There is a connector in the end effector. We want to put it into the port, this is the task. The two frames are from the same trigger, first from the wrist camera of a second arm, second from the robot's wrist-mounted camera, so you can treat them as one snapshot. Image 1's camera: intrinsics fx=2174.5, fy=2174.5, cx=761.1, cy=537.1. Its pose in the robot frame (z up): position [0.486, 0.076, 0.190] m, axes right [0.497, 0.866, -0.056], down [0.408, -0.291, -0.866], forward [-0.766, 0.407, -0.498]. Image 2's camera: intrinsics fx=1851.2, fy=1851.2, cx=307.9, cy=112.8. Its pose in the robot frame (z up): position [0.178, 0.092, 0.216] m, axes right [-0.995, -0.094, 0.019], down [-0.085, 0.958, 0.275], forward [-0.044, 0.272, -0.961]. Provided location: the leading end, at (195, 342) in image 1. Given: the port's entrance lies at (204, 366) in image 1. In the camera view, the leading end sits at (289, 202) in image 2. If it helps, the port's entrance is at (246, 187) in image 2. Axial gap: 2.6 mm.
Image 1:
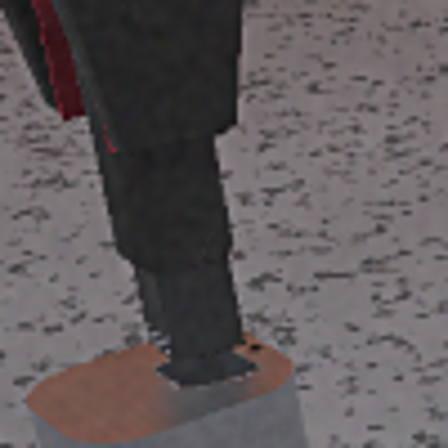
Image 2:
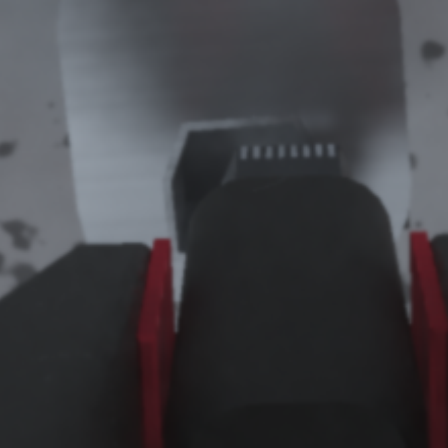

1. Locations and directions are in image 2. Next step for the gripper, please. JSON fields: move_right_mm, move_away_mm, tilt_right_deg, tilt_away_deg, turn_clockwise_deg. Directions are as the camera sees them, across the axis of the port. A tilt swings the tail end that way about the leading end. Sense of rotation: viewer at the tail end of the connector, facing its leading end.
{"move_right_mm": -4.0, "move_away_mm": -0.6, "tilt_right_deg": 0, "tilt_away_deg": 0, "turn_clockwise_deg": -3}
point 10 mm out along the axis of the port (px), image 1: (192, 307)
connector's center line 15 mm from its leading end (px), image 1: (176, 252)
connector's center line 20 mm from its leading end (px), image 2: (291, 280)
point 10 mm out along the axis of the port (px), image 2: (244, 223)
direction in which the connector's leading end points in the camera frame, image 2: [-0.02, -0.27, 0.96]
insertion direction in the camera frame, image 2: [-0.02, -0.28, 0.96]
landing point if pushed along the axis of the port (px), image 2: (288, 193)
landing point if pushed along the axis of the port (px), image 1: (198, 357)
